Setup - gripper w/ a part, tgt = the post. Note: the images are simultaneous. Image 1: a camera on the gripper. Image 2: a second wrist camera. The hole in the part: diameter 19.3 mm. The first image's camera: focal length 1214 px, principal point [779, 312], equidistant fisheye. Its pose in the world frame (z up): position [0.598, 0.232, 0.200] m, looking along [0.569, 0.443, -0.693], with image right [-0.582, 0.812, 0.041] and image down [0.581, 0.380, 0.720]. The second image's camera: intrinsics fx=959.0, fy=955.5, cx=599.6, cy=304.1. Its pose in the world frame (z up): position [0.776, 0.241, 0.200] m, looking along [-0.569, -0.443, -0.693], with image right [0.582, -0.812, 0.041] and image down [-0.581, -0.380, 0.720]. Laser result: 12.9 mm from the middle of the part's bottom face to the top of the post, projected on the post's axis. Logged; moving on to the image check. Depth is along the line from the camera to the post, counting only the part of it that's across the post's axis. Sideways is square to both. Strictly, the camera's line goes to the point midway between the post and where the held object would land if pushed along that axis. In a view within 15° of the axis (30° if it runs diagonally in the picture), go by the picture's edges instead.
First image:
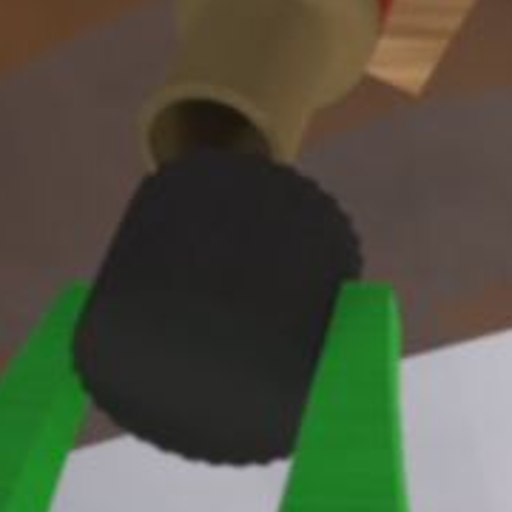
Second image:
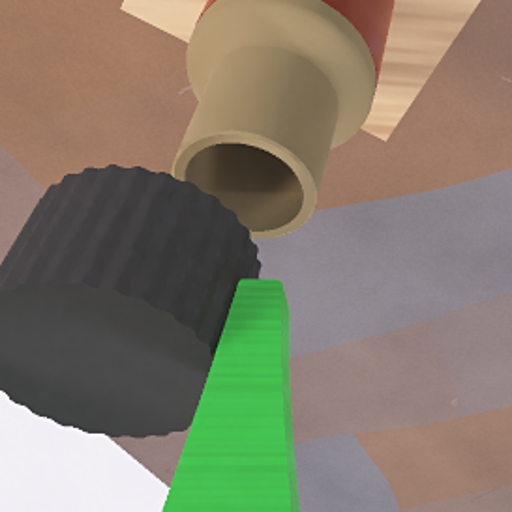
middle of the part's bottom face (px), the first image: [244, 245]
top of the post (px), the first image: [209, 152]
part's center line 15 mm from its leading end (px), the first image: [204, 361]
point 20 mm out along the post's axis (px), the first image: [150, 286]
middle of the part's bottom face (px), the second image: [151, 250]
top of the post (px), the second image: [244, 189]
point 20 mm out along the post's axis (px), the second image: [206, 302]
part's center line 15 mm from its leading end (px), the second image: [107, 346]
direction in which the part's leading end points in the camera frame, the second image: [-0.03, -0.71, 0.70]
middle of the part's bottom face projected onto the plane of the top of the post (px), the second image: [180, 179]
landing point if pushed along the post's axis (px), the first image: [277, 160]

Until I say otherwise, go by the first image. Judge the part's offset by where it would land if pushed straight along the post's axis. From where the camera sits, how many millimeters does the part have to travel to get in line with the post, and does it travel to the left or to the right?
7 mm, to the left

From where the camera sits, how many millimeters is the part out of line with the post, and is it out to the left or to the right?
7 mm, to the right

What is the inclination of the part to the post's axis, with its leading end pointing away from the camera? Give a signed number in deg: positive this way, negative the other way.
0

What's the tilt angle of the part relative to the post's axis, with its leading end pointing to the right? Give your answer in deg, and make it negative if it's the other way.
-1

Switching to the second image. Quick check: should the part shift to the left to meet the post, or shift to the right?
It should shift to the right.

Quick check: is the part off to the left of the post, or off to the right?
It's off to the left.
